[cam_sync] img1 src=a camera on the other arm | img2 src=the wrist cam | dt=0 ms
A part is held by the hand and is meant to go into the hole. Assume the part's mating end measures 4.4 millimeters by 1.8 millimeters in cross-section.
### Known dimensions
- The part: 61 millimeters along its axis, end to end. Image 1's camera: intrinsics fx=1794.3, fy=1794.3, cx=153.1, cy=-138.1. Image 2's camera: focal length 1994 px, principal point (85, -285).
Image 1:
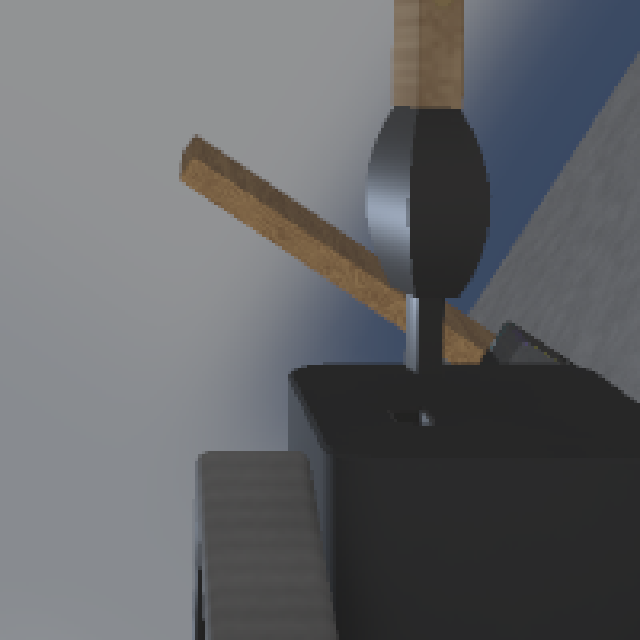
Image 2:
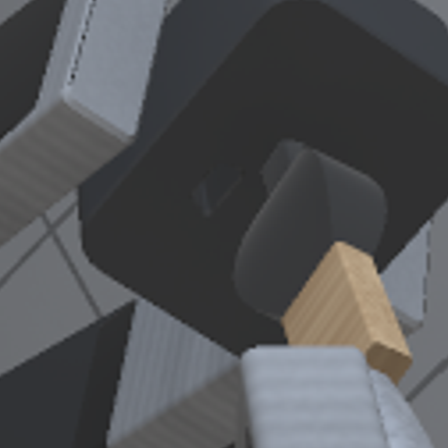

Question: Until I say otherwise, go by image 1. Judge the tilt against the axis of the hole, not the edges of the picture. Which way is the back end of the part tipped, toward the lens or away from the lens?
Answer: Away from the lens
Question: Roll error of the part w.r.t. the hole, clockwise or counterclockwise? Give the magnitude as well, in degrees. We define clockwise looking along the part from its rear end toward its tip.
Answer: Counterclockwise, 6°
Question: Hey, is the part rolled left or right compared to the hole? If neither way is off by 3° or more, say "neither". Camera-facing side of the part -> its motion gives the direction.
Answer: Right
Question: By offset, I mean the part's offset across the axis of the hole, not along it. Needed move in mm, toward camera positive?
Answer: 6.1 mm
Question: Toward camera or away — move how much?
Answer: 6.1 mm toward the camera.
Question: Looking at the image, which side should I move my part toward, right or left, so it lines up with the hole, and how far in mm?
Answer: Left, 0.9 mm
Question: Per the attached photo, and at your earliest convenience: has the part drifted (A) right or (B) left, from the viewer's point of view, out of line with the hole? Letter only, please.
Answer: A
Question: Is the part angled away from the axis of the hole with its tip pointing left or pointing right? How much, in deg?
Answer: Left, 1°
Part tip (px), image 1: (423, 370)
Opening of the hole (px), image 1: (410, 415)
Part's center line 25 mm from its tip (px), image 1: (427, 18)
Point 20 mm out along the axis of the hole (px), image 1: (407, 118)
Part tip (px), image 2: (280, 159)
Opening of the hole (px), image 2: (215, 187)
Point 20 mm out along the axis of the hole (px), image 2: (244, 332)
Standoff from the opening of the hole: 1.8 mm
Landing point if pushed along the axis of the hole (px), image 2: (277, 147)
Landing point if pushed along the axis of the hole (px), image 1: (423, 397)
